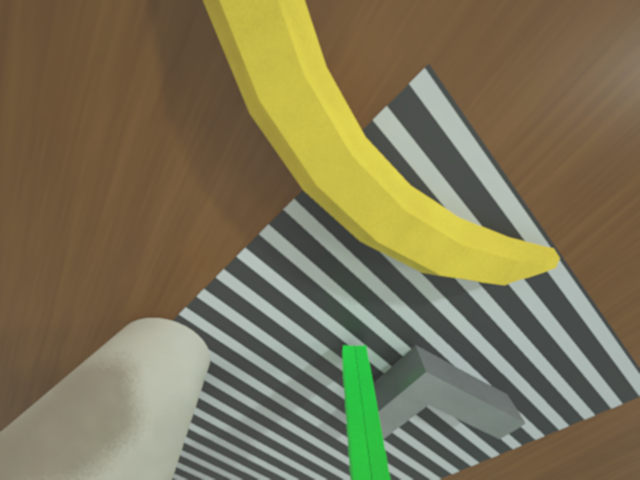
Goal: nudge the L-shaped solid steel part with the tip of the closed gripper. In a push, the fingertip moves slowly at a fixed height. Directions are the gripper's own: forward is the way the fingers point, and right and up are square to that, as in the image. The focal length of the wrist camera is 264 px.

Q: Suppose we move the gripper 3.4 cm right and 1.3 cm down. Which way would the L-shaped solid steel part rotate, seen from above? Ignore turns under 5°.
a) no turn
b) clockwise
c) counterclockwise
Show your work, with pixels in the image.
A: The push goes from (353, 355) to (413, 372).
In the image, it goes mostly right.
The center of mass is at (428, 398). Projected to the push's height, it's at (425, 391).
The push's line passes above the center of mass.
Pushing right, above the center of mass, turns it clockwise.
Answer: b
